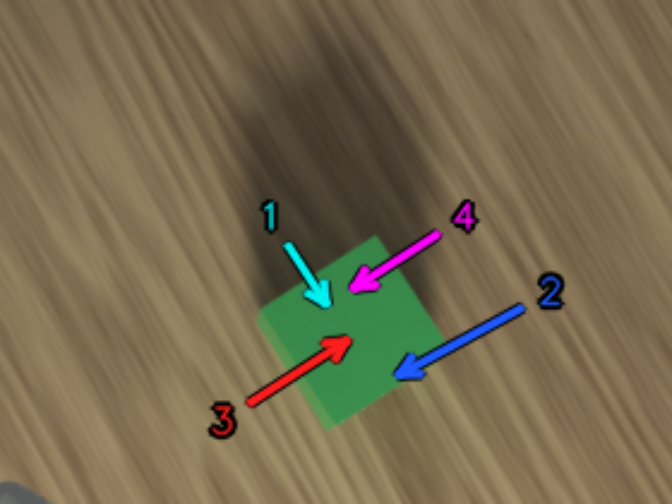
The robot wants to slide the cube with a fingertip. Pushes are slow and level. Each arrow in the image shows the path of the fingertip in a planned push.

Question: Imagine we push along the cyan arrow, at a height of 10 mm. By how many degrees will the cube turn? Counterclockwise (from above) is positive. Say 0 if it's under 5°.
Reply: 0

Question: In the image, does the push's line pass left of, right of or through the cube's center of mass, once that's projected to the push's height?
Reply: Through it

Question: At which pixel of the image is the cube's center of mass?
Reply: (350, 336)

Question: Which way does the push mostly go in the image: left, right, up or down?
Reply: down

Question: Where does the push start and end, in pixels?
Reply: From (288, 245) to (326, 304)
